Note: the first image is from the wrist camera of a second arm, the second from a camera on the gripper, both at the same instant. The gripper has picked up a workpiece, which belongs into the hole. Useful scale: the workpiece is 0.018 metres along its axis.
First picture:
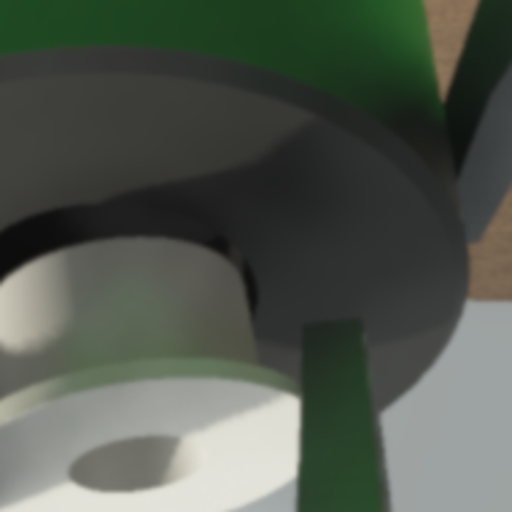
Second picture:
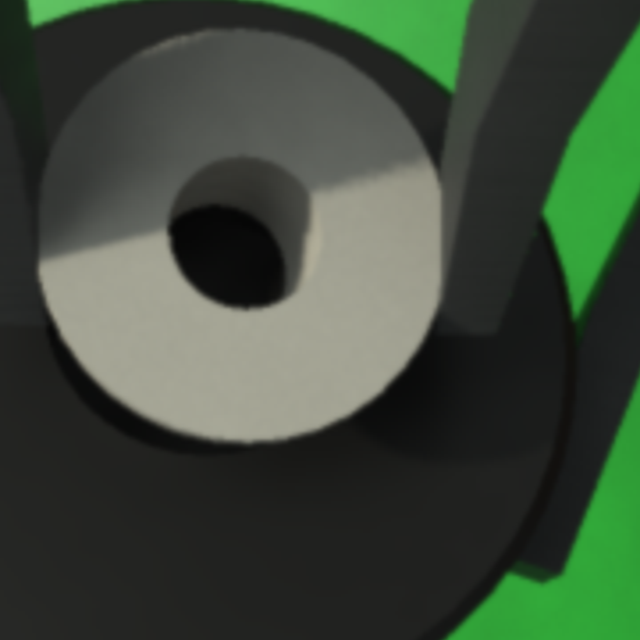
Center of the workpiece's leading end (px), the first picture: (114,309)
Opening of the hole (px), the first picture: (109,301)
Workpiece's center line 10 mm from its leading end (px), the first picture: (127,394)
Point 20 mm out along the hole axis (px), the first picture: (105,462)
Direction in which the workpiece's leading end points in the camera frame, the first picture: [-0.13, -0.87, 0.48]
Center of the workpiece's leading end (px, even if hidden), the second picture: (217,273)
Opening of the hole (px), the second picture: (204,300)
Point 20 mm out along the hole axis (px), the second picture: (211,222)
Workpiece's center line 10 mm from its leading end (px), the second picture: (232,251)
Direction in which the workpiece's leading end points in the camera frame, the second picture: [-0.15, 0.09, 0.99]
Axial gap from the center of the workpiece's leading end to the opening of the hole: 3 mm
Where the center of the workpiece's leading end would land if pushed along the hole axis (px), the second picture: (216,283)
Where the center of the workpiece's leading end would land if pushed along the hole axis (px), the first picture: (115,289)
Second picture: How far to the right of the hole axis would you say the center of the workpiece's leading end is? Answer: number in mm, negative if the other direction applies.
+1
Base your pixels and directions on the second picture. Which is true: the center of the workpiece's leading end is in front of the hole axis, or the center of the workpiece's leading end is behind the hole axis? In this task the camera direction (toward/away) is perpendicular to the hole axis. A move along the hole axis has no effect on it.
Behind
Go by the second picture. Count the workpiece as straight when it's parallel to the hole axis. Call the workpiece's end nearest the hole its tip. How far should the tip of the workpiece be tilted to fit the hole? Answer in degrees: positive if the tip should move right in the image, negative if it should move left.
+7°
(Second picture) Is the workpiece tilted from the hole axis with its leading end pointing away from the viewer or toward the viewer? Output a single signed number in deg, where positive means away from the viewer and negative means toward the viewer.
+9
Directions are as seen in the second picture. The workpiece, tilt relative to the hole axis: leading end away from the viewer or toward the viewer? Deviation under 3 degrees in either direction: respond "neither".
Away
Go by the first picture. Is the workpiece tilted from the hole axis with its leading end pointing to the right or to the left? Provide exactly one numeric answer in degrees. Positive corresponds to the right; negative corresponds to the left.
-8
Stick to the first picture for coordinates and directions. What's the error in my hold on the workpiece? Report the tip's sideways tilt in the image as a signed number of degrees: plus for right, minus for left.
-8°
